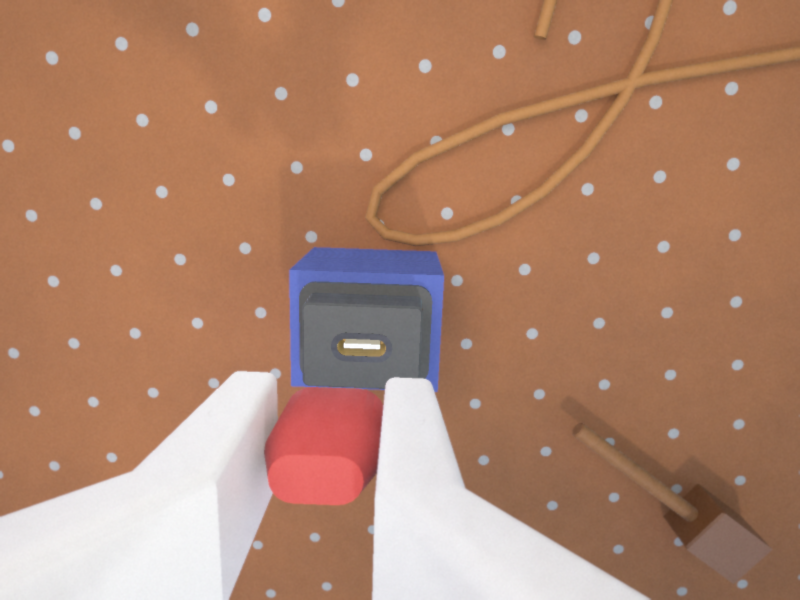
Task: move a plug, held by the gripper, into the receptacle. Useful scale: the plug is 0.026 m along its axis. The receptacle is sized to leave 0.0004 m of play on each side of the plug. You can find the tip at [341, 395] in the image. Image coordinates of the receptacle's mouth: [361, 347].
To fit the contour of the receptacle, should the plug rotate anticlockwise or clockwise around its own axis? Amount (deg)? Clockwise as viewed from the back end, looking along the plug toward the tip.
0°

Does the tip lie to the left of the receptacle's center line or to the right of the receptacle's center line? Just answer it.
Left

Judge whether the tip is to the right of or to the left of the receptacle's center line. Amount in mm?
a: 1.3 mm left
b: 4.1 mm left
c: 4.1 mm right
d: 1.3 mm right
a

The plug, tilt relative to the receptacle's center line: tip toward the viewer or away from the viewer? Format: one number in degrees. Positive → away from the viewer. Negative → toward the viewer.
+4

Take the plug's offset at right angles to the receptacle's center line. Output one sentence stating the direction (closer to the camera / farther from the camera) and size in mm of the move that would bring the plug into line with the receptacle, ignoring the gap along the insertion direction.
Move it 1.4 mm closer to the camera.

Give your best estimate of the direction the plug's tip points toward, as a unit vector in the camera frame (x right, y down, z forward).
[0.01, -0.18, 0.98]

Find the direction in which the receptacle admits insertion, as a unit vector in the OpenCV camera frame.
[0.03, -0.25, 0.97]

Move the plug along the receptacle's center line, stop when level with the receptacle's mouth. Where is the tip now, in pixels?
[353, 352]
